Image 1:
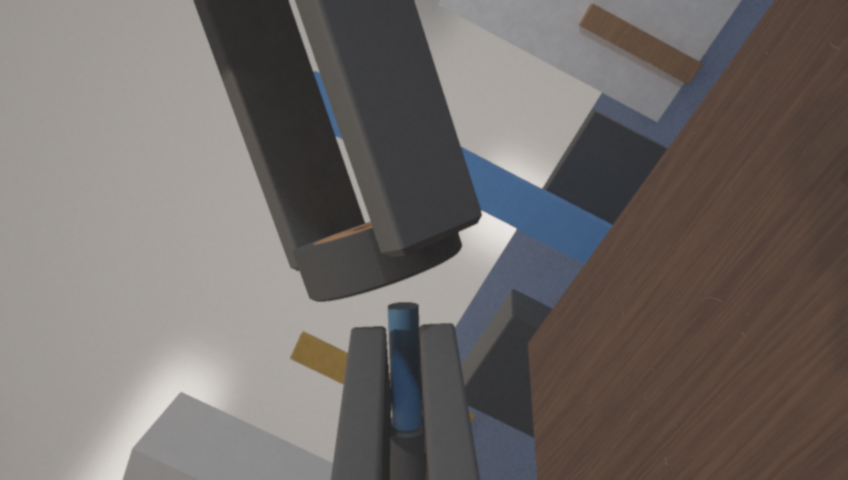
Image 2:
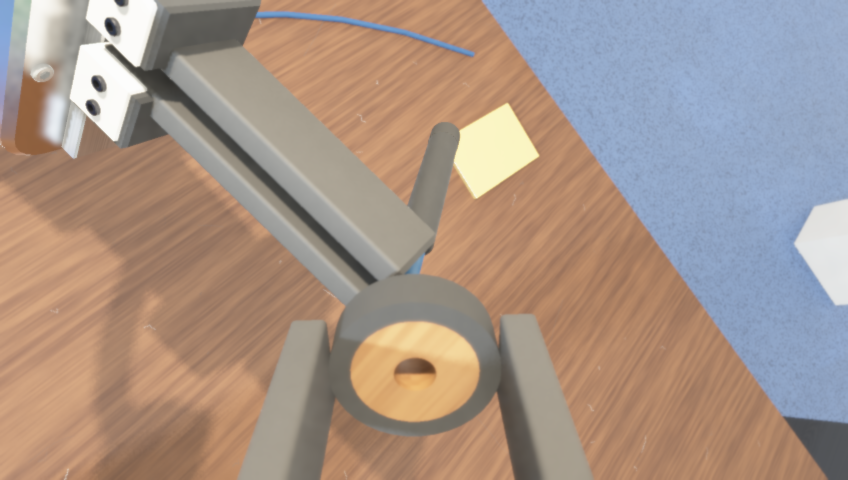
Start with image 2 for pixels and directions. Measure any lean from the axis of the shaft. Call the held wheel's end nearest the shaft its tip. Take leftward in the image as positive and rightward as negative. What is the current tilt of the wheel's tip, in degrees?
8°
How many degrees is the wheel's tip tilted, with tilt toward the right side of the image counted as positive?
-8°
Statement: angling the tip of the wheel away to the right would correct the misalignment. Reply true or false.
true
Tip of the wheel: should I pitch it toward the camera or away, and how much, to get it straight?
Toward, 15°
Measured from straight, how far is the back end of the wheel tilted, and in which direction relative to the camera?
15°, toward the camera
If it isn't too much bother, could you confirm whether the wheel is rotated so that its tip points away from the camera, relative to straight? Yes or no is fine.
Yes
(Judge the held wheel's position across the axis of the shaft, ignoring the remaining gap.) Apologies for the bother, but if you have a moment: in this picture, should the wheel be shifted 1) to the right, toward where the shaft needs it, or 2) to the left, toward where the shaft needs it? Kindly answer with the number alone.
2
